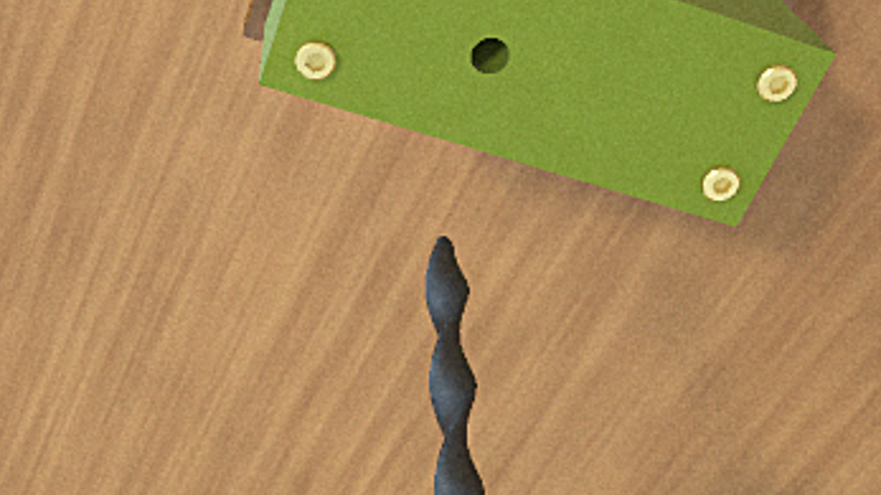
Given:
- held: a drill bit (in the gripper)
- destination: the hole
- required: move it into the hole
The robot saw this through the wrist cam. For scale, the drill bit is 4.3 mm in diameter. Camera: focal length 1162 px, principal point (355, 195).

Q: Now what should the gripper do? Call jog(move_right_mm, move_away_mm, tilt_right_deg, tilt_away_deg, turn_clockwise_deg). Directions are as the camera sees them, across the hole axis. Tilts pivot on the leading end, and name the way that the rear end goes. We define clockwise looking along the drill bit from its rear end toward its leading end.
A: jog(10.0, -5.4, 7, -17, 0)
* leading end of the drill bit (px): (444, 249)
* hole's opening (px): (490, 56)
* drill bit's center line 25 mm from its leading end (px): (458, 474)
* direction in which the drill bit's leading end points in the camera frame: [0.01, -0.73, 0.68]
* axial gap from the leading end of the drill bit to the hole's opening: 31.1 mm
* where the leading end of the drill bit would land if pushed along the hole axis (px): (420, 116)
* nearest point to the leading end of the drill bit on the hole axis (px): (532, 179)
